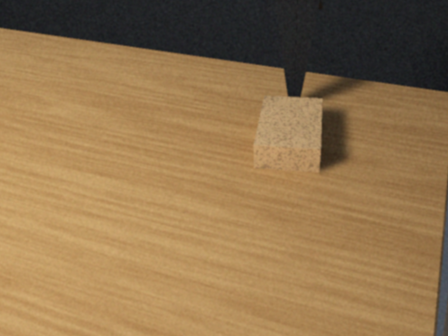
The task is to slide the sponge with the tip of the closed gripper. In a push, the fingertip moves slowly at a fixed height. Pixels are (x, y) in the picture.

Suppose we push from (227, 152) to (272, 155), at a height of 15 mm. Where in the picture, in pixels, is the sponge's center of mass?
(289, 131)

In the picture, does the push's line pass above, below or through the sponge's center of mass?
Below it

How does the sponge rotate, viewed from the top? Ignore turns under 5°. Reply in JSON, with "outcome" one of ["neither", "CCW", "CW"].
{"outcome": "CCW"}
